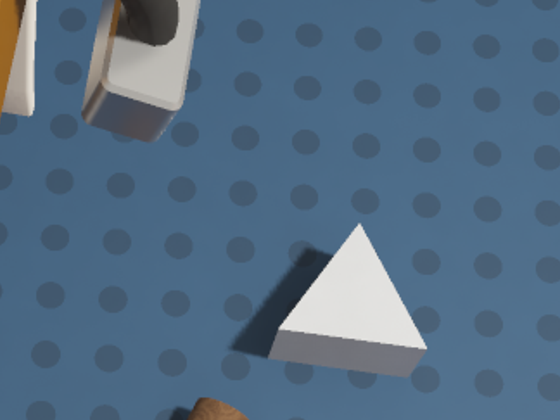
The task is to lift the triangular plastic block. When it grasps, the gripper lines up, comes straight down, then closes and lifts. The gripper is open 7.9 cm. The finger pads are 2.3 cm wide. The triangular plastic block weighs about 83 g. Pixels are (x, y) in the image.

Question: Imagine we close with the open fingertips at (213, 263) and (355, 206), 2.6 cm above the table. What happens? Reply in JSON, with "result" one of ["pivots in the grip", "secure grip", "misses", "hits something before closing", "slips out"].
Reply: {"result": "misses"}
